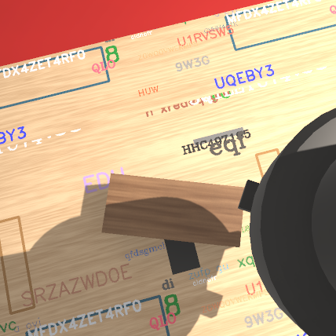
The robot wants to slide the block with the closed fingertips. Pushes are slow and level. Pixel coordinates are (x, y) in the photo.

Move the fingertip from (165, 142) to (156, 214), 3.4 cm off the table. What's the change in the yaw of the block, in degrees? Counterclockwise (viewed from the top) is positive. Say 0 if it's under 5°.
31
